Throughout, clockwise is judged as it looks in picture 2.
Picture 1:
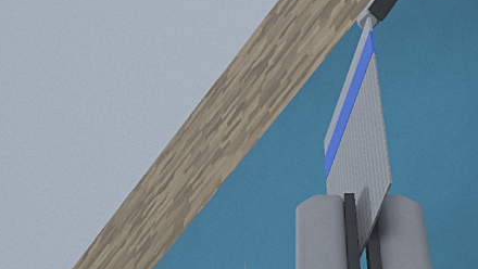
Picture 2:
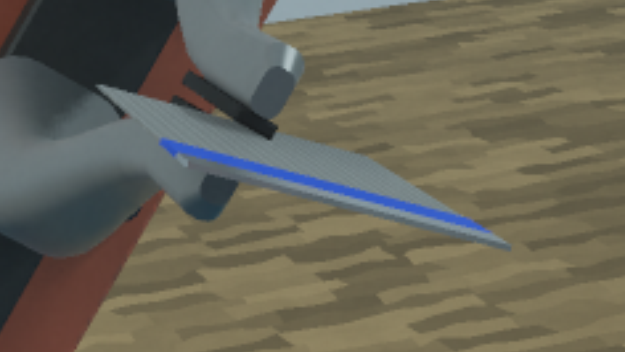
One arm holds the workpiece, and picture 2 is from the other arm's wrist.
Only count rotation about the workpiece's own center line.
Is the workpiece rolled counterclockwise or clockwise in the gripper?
Counterclockwise

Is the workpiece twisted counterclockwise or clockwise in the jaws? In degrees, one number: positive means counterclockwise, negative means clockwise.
14.4
